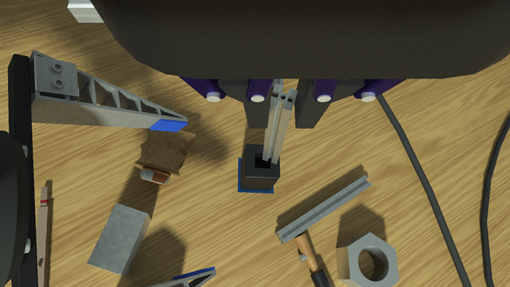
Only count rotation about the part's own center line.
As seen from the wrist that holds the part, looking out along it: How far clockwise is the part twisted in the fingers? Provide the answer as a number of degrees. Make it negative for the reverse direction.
+19.4
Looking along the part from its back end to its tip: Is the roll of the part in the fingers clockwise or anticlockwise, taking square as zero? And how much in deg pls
Clockwise, 19.4°
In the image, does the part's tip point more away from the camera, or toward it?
Away
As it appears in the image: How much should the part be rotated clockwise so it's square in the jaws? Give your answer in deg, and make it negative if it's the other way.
-19.4
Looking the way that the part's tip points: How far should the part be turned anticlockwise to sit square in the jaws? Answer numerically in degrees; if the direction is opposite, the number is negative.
+19.4
